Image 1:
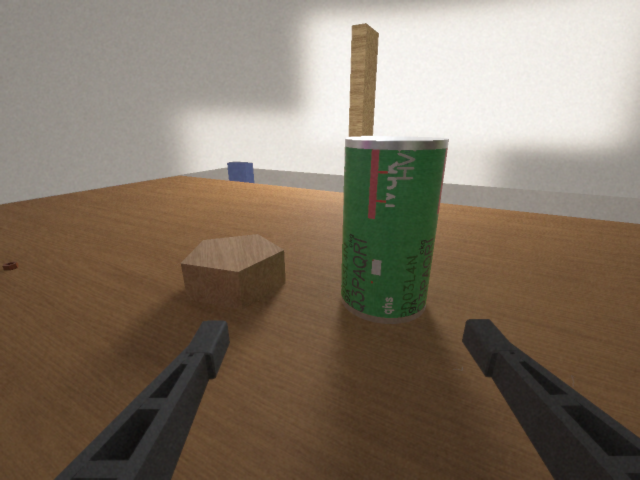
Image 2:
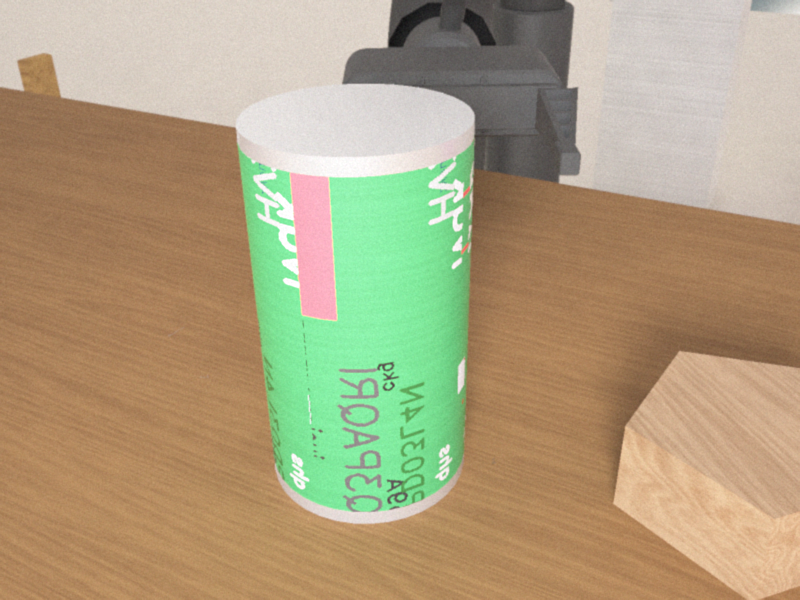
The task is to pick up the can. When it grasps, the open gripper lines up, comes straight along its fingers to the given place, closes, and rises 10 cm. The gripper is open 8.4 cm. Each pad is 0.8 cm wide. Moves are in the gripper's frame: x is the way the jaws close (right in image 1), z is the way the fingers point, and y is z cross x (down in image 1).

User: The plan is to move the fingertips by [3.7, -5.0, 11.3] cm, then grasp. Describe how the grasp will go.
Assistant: It's held firmly, and lifts cleanly.

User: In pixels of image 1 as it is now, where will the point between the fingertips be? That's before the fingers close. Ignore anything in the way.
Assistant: [390, 156]

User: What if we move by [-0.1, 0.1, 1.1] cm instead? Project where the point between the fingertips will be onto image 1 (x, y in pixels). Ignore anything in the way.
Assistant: [341, 315]

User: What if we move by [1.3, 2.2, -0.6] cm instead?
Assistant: [382, 392]
